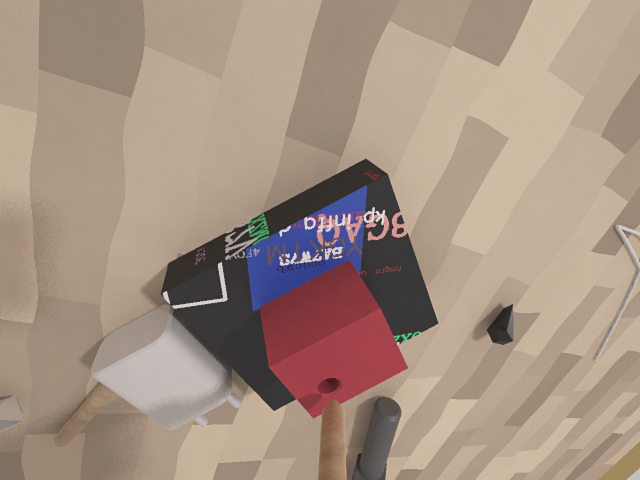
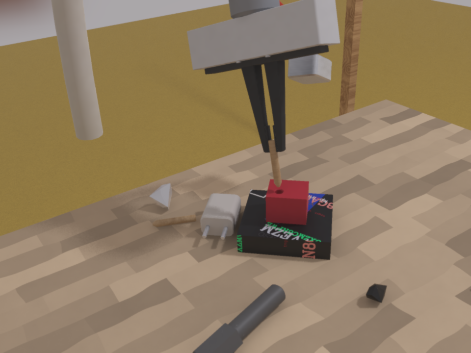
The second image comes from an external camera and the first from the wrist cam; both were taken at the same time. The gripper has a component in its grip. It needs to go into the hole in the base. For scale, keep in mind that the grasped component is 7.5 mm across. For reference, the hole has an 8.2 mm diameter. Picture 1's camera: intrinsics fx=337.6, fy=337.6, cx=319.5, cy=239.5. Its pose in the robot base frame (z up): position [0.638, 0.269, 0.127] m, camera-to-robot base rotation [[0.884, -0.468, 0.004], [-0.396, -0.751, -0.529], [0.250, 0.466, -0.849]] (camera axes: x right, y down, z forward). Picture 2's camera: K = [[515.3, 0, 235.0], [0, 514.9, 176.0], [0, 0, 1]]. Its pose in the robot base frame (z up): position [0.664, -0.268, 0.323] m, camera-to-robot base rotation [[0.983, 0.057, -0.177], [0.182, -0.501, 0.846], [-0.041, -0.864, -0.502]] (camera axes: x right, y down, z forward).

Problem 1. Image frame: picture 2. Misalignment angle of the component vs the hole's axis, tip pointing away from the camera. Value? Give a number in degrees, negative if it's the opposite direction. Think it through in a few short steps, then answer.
Tip at x=278, y=187
30 mm back along its center line: x=274, y=157
If it were straight, that would be at x=278, y=160
The difference has a component of 5.1 px further from the camera
At about 0.49 px/mm, that's 5.1 / 0.49 = 10.4 mm
Its rear end leans asin(10.4 / 30) = 20° that way, so its tip points nearer to the camera
Final answer: -20
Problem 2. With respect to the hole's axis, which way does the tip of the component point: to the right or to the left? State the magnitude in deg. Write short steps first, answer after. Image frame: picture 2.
Tip at x=278, y=187
30 mm back along its center line: x=274, y=157
If it were straight, that would be at x=278, y=160
The difference has a component of 4.2 px to the left
At about 1.04 px/mm, that's 4.2 / 1.04 = 4.0 mm
Its rear end leans asin(4.0 / 30) = 8° that way, so its tip points to the right
Final answer: Right, 8 deg
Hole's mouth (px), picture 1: x=329, y=387
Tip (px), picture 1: x=333, y=402
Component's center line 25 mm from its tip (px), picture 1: x=332, y=470
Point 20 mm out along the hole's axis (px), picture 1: x=347, y=443
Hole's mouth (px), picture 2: x=278, y=191
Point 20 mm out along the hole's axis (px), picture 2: x=278, y=173
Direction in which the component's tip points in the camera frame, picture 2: [0.15, 0.98, 0.15]
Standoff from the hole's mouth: 5.5 mm
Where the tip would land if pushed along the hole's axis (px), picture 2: x=278, y=191
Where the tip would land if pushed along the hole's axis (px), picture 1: x=329, y=389
